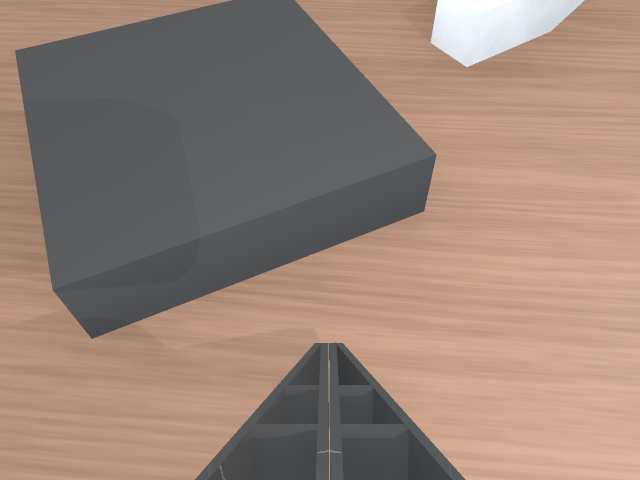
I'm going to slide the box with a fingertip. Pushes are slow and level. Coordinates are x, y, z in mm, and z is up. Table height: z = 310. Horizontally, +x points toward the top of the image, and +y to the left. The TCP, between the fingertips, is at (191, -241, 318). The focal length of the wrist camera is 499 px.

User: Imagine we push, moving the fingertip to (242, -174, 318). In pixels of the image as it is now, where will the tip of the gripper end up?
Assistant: (121, 218)

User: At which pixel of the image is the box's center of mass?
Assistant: (208, 126)

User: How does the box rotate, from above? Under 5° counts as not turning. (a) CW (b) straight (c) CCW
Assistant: a

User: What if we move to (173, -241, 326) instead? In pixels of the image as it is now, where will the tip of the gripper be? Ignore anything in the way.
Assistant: (329, 428)

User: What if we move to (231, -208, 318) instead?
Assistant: (220, 244)

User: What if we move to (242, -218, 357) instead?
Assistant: (237, 120)
